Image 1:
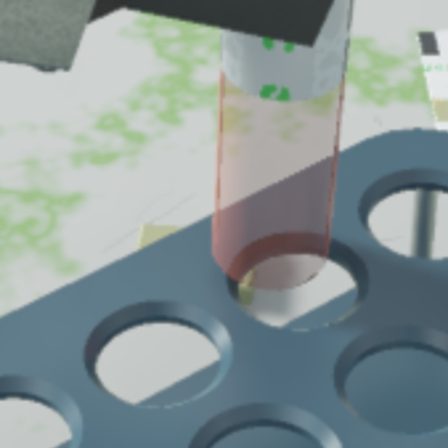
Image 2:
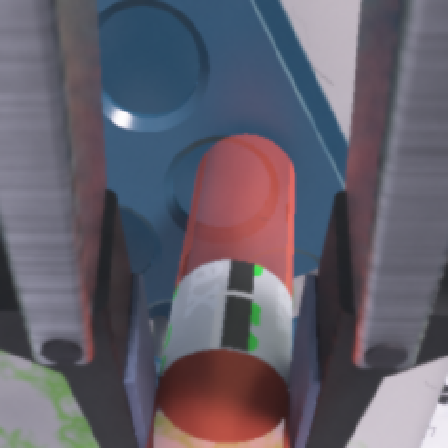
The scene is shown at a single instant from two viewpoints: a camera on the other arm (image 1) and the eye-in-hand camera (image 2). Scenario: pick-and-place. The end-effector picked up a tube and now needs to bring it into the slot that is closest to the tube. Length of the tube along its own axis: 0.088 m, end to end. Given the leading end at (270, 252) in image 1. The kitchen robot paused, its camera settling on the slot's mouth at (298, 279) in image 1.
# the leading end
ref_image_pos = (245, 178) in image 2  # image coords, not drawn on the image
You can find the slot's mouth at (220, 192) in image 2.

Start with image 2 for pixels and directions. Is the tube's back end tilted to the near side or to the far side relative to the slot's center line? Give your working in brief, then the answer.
Leading end at (245, 178)
50 mm back along its center line: (229, 331)
If it were straight, that would be at (243, 322)
The difference has a component of 9.3 px to the far side
At about 4.69 px/mm, that's 9.3 / 4.69 = 2.0 mm
Its back end leans asin(2.0 / 50) = 2° that way, so its leading end points to the near side
Final answer: far side
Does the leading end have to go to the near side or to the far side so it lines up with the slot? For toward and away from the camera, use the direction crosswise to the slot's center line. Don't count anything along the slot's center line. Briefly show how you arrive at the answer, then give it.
Image 2: leading end at (245, 178), slot at (220, 192)
Image 1: leading end at (270, 252), slot at (298, 279)
Let g be the gap along the axis, d the offset away from image 2's camera, and s the offset to the right in image 2
s ≈ 5.3 mm
In image 2 it looks -3.1 mm out along the axis: 0.48 g + 0.88 d - 0.03 s = -3.1
In image 1 it looks 4.7 mm out along the axis: 0.73 g + 0.09 d + 0.68 s = 4.7
Solving: g = 2.1 mm, d = -4.5 mm
Final answer: far side
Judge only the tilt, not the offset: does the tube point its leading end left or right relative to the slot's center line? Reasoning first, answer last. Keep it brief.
Leading end at (245, 178)
50 mm back along its center line: (229, 331)
If it were straight, that would be at (243, 322)
The difference has a component of 12.8 px left
At about 5.9 px/mm, that's 12.8 / 5.9 = 2.2 mm
Its back end leans asin(2.2 / 50) = 3° that way, so its leading end points right
Final answer: right
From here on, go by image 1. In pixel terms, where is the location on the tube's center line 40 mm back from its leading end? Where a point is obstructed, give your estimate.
(282, 80)
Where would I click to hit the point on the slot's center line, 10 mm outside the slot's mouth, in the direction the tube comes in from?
(299, 237)
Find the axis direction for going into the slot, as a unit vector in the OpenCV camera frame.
[0.01, 0.75, 0.66]
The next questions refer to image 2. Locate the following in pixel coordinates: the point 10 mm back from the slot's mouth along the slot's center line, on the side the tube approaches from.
(219, 216)
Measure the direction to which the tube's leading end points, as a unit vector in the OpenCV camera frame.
[0.10, -0.73, 0.67]
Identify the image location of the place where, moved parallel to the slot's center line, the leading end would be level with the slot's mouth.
(245, 174)
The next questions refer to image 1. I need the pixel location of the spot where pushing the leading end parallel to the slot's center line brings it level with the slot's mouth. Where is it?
(270, 261)
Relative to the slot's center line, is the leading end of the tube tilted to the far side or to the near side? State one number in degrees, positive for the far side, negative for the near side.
+2
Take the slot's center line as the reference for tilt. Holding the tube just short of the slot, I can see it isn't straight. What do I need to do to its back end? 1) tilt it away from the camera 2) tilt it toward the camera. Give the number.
1
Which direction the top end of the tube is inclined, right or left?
It is inclined to the right.
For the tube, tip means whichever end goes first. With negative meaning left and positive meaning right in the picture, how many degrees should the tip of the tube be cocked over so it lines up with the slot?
3°
